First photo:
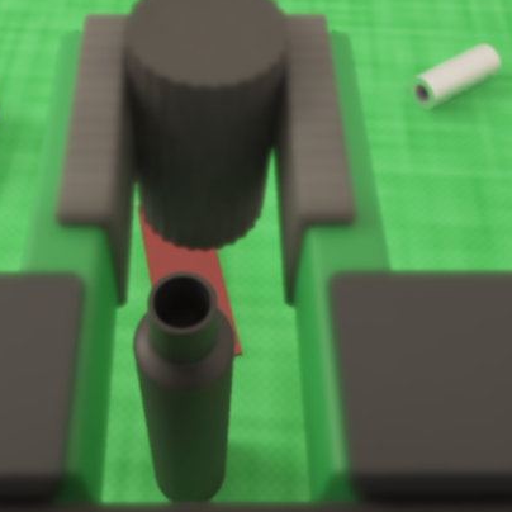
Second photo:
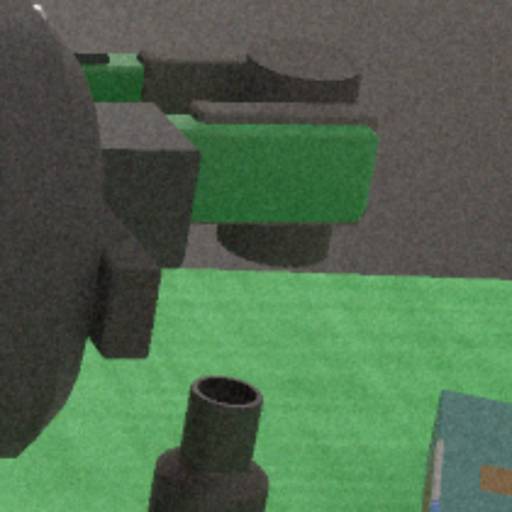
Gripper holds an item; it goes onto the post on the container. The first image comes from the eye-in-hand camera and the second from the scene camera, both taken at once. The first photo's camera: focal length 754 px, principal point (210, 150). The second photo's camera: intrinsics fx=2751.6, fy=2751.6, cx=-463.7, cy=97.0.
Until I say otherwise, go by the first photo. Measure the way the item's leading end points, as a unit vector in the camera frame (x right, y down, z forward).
[-0.03, 0.62, 0.79]
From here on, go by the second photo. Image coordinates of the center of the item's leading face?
(271, 243)
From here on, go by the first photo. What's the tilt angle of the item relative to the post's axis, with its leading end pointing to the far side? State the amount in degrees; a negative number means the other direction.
0.7
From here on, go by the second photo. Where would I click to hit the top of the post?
(227, 391)
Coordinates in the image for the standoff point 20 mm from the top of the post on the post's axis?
(249, 265)
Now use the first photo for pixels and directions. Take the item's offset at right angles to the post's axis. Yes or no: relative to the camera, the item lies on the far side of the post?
Yes
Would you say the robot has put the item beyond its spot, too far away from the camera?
Yes
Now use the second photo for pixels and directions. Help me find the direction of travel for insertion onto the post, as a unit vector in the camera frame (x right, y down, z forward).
[-0.07, 0.93, 0.36]
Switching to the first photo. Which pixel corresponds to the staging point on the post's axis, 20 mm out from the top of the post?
(178, 227)
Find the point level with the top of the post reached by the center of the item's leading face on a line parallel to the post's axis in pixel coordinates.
(201, 293)
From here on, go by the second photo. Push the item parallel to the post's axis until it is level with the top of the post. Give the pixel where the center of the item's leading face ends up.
(243, 400)
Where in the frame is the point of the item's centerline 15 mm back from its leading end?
(289, 146)
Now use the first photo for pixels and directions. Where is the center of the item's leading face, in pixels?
(201, 196)
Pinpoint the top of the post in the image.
(182, 301)
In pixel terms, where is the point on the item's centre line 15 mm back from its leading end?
(204, 116)
